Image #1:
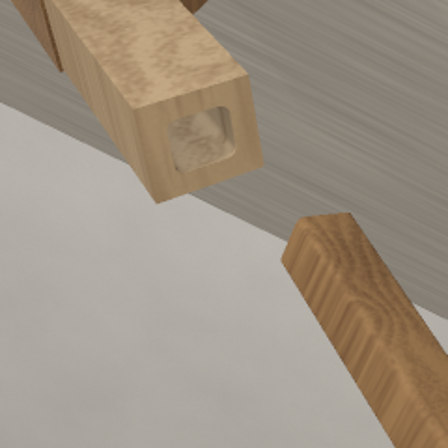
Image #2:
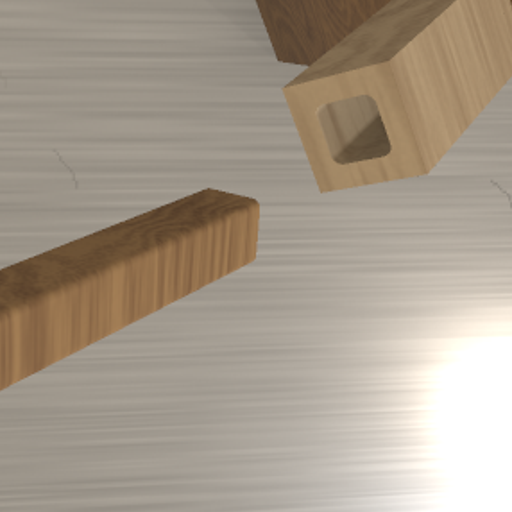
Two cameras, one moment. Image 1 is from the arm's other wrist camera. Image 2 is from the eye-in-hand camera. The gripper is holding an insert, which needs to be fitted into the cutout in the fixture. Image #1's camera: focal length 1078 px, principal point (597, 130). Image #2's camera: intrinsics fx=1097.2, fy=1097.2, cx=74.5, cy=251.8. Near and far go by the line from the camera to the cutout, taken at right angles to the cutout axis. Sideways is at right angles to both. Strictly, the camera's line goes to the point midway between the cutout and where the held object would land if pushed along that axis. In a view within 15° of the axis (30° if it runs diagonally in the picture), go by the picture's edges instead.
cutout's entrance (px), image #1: (202, 139)
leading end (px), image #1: (315, 236)
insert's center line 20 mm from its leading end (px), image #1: (389, 350)
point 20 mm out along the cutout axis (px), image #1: (258, 209)
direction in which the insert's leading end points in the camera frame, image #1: [-0.58, -0.63, 0.52]
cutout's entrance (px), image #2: (353, 130)
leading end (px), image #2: (229, 224)
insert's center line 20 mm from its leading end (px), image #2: (132, 268)
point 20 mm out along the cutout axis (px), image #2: (289, 191)
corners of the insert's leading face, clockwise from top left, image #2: (203, 186), (261, 199), (256, 263), (199, 248)
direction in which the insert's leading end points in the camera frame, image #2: [0.63, -0.25, 0.73]
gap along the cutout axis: 0.0290 m
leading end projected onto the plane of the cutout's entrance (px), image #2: (328, 133)
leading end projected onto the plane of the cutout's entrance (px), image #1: (228, 132)

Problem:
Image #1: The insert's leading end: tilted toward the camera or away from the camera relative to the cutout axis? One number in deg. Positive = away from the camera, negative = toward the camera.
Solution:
-11

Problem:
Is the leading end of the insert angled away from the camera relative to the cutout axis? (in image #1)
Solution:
no

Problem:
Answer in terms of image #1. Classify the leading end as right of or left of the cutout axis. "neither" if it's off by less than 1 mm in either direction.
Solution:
right

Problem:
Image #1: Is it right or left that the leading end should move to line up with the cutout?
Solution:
left

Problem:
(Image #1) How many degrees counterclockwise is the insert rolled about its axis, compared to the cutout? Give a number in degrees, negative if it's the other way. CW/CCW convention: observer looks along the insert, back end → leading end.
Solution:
-21

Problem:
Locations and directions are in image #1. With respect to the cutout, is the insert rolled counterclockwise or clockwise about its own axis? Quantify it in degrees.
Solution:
clockwise, 21°

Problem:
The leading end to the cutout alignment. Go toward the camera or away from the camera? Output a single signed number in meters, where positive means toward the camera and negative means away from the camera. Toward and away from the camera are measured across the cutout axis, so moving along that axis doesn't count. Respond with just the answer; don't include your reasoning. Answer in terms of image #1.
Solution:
0.0017
